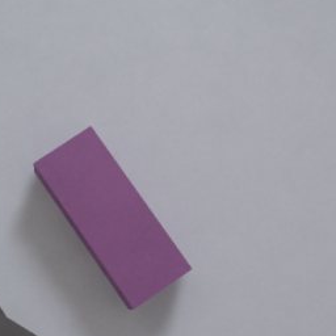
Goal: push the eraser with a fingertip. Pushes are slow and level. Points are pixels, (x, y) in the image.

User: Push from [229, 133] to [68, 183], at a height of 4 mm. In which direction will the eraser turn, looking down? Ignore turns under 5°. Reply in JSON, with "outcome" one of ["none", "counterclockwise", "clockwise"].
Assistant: {"outcome": "counterclockwise"}
